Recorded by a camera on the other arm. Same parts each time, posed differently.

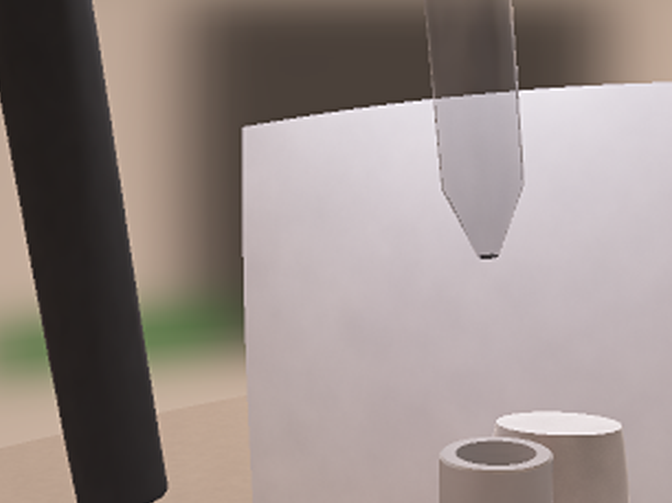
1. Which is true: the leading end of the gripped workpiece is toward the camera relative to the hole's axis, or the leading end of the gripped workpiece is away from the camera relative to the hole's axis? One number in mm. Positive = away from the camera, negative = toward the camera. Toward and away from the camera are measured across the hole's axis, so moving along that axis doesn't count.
-1.8

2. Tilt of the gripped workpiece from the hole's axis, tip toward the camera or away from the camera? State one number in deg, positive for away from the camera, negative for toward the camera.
8

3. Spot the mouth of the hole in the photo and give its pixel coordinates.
(496, 452)

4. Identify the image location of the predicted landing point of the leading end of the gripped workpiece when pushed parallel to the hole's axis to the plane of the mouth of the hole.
(487, 456)

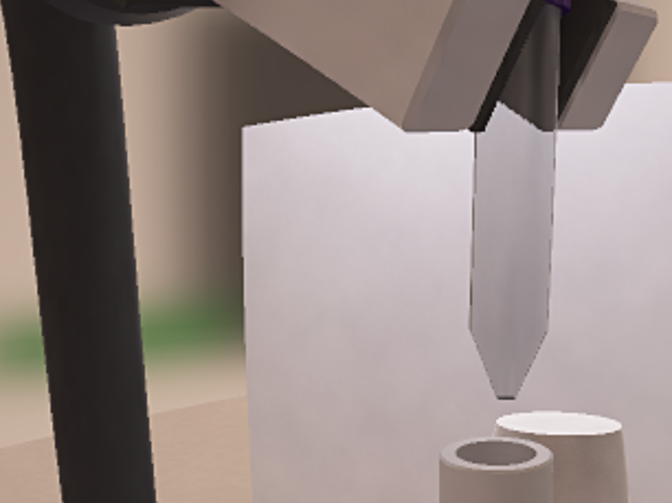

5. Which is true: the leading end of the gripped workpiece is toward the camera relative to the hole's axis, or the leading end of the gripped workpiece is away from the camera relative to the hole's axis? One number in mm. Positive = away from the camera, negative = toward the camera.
-1.2

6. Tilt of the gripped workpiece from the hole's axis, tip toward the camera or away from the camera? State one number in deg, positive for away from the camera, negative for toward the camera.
-2

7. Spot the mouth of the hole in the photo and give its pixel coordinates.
(496, 452)

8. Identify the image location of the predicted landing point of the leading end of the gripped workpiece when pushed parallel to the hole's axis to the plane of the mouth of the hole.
(504, 455)

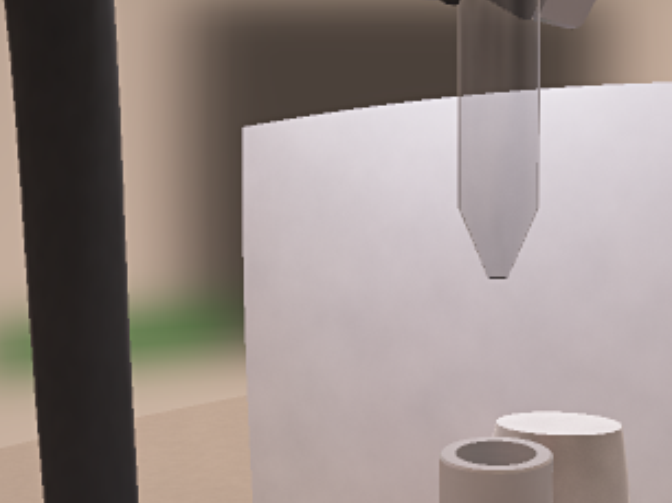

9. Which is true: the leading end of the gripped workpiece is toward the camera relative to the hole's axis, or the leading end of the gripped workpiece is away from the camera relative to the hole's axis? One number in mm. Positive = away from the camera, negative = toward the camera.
0.0

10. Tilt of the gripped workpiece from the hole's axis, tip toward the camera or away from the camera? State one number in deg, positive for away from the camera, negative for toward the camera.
0

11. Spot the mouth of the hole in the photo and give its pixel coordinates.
(496, 452)

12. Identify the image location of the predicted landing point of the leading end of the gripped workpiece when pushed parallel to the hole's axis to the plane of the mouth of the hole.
(496, 452)

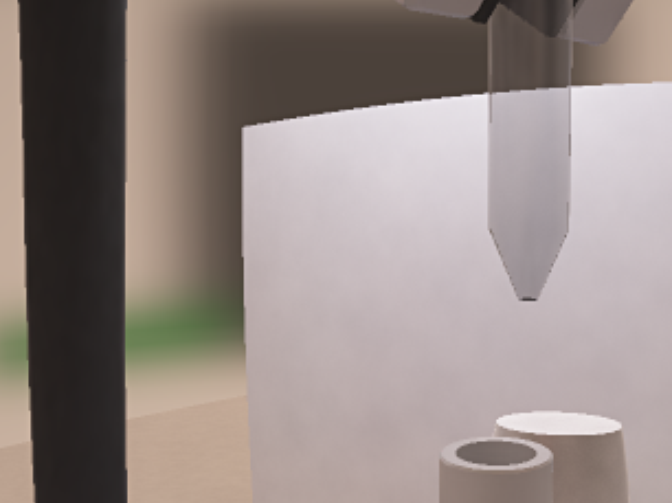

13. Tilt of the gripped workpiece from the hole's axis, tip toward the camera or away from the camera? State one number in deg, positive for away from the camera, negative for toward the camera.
0

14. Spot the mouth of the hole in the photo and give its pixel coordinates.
(496, 452)

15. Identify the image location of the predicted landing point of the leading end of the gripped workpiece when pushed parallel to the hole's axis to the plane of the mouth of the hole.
(524, 452)

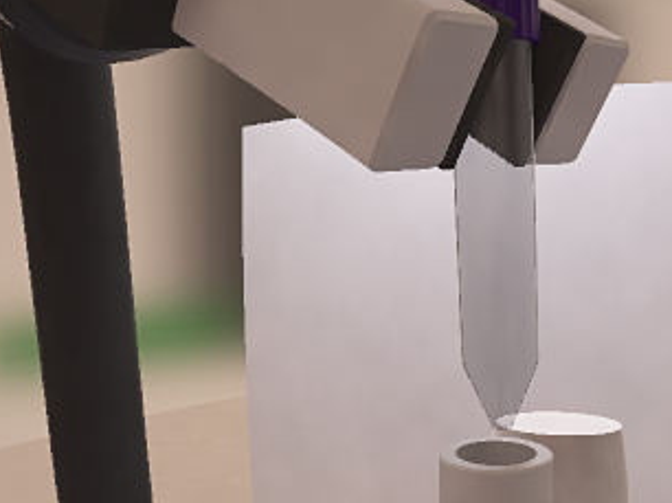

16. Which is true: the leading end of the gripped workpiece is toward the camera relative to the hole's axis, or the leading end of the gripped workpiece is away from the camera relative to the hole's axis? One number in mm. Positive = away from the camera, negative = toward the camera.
1.1

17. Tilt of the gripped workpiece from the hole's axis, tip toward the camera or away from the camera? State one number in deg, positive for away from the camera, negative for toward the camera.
0

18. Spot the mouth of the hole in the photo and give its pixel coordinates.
(496, 452)

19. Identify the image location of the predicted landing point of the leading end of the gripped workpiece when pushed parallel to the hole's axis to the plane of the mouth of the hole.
(501, 450)

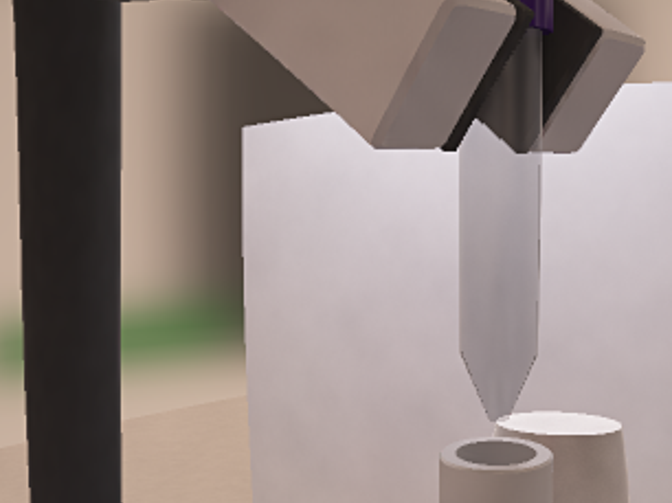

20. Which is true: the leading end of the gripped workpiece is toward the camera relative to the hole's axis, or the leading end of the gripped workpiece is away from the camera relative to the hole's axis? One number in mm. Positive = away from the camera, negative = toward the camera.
-0.2

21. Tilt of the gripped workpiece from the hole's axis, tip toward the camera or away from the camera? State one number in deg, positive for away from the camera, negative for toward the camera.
0

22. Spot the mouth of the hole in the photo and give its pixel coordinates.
(496, 452)

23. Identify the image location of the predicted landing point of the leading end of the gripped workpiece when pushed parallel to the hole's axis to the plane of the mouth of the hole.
(497, 453)
